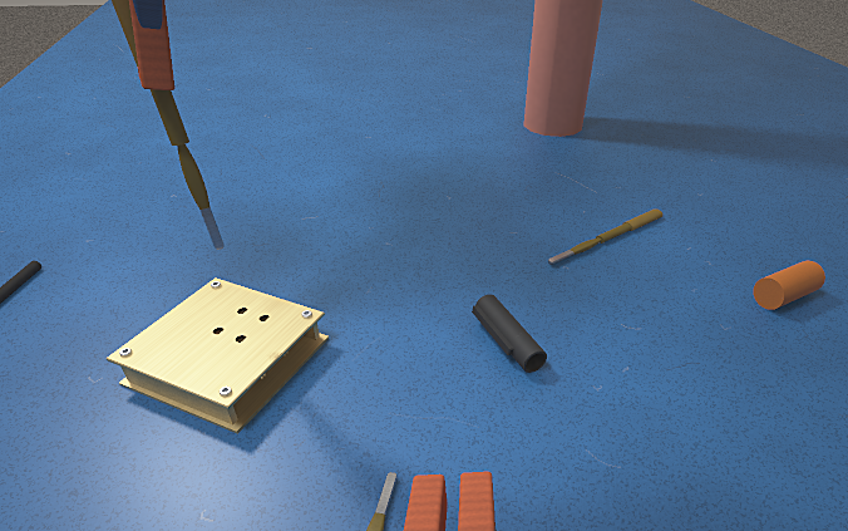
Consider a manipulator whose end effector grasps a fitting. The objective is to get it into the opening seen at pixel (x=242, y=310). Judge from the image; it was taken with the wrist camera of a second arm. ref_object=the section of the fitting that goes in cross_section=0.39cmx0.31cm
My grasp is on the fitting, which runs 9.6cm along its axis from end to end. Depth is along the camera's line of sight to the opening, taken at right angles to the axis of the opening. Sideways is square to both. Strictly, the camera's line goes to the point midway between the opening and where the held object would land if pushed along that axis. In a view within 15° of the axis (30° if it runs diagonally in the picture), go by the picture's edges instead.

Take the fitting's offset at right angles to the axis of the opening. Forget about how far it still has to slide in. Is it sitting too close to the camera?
Yes
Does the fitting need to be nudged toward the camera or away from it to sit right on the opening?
Away from it
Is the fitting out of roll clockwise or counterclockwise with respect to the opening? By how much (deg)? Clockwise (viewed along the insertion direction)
Hard to tell from this view: probably between 57 deg clockwise and 1 deg clockwise. A closer look or another angle would help.
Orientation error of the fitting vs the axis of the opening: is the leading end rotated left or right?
Right
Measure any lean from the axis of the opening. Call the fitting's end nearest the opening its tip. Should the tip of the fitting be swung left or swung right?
It should be swung left.
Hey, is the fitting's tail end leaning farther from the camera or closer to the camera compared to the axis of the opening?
Farther
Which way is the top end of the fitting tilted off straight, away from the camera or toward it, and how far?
Away from the camera, 5 degrees
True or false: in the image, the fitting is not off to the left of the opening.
False
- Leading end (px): (220, 248)
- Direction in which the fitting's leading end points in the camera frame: [0.07, 0.77, 0.63]
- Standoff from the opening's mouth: 37.4 mm
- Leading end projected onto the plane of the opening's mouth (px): (241, 321)
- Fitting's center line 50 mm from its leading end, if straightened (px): (181, 120)
